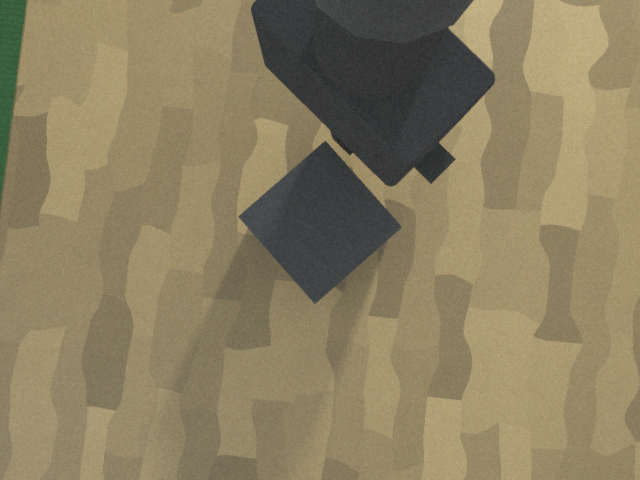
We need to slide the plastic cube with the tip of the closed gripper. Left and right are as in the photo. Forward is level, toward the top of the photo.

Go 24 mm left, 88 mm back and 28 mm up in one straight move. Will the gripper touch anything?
Yes.
